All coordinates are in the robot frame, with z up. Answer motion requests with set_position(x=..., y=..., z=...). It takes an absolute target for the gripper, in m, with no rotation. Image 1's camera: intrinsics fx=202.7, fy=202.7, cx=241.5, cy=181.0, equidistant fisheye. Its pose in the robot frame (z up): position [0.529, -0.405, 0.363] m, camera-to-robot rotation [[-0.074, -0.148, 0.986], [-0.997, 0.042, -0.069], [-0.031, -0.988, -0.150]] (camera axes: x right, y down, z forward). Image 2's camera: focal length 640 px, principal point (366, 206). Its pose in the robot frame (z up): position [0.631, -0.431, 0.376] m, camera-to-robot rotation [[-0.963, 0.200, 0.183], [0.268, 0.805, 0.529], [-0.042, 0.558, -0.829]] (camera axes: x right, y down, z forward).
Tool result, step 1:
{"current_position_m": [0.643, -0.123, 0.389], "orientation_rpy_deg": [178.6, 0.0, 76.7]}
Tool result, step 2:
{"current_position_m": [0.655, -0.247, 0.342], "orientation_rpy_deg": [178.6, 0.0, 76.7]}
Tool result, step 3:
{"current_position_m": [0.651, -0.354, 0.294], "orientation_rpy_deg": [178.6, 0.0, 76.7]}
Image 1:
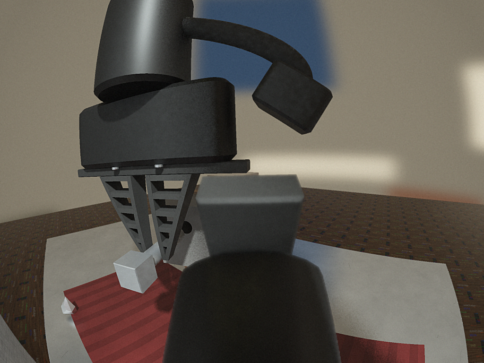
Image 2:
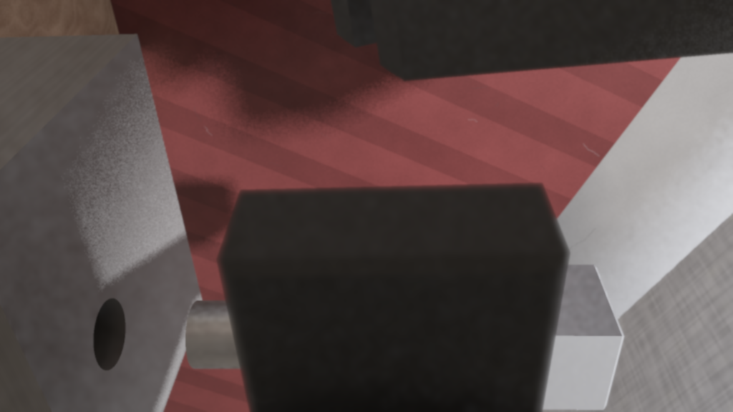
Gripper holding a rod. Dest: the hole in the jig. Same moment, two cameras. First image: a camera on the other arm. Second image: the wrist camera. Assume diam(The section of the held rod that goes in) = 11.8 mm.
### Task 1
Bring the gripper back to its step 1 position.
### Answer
set_position(x=0.643, y=-0.123, z=0.389)
